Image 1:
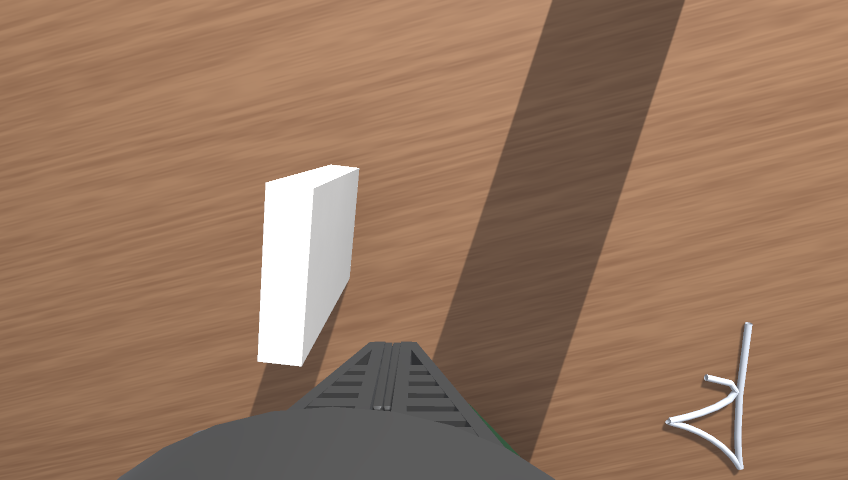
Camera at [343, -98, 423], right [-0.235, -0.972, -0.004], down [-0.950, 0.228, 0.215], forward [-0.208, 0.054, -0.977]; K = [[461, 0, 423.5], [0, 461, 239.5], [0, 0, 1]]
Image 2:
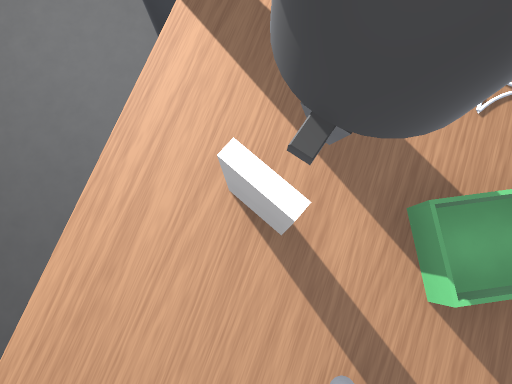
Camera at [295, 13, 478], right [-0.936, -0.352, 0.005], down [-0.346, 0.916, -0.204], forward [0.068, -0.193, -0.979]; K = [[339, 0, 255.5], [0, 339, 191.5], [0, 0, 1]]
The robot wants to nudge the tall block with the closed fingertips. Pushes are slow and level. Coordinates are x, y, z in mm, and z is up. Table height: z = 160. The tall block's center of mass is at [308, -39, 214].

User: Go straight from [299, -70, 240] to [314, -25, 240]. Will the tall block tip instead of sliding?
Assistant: Yes.
